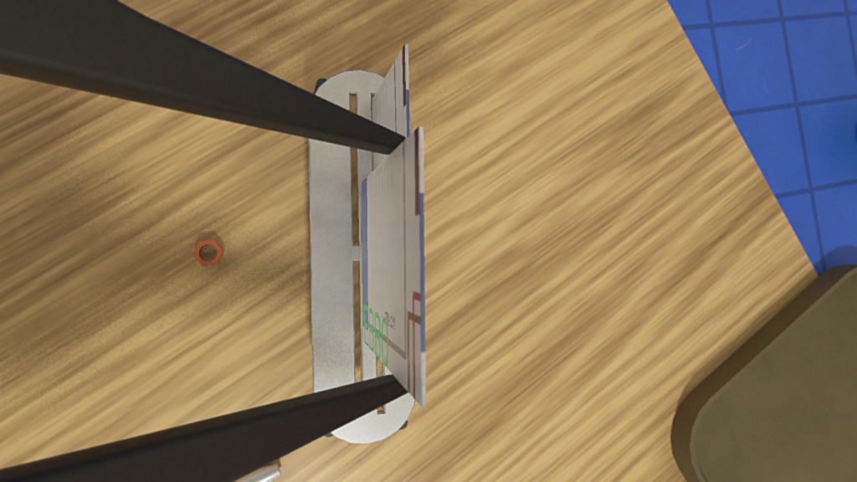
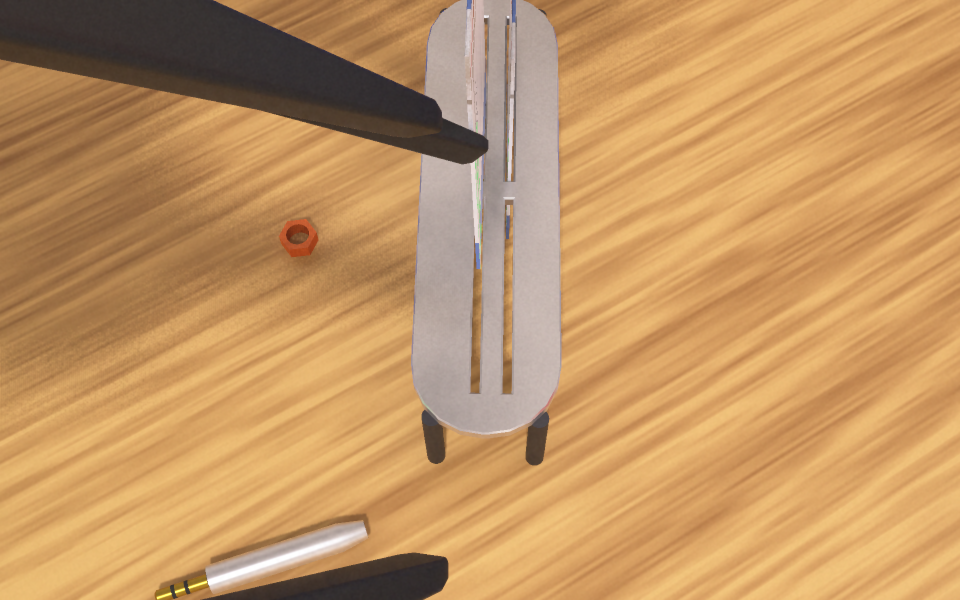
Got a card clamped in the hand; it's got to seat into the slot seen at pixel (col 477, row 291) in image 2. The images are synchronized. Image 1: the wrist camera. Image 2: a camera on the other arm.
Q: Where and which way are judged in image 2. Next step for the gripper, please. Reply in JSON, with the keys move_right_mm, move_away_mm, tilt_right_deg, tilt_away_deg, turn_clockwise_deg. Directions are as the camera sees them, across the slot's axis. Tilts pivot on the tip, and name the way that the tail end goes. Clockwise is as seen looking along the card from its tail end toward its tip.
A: {"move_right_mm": -1.5, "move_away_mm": -27.5, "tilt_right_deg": 1, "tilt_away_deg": 1, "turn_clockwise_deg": -1}
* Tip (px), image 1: [363, 261]
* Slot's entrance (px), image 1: [358, 337]
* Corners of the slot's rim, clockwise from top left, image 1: [353, 261], [359, 260], [362, 414], [356, 414]
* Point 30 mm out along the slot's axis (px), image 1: [371, 350]
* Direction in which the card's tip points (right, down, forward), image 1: [-0.24, 0.02, 0.97]
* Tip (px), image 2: [481, 175]
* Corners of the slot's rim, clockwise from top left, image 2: [475, 198], [483, 198], [479, 391], [470, 391]
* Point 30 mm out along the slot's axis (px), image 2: [476, 234]
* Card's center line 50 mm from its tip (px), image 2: [476, 56]
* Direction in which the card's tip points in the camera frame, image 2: [0.02, 0.42, 0.91]
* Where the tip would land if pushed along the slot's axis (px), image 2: [481, 198]
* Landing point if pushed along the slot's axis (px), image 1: [358, 261]
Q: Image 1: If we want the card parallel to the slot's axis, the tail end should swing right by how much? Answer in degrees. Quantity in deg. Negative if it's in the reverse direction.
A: 1
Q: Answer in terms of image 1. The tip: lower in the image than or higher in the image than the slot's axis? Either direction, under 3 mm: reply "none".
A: Higher
